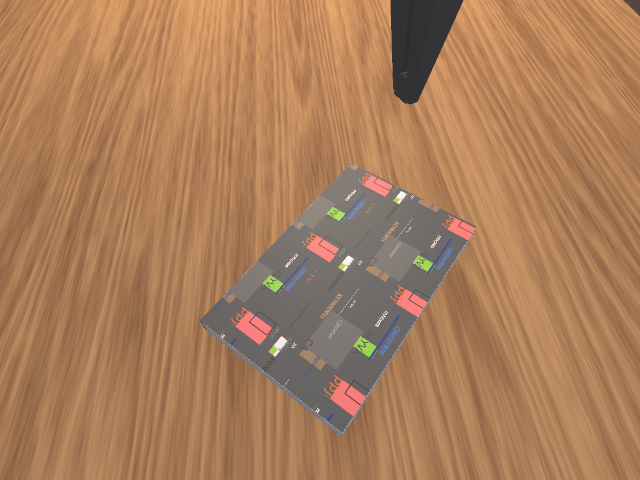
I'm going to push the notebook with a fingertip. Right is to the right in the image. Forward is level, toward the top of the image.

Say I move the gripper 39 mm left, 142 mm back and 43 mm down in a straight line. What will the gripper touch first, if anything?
The notebook
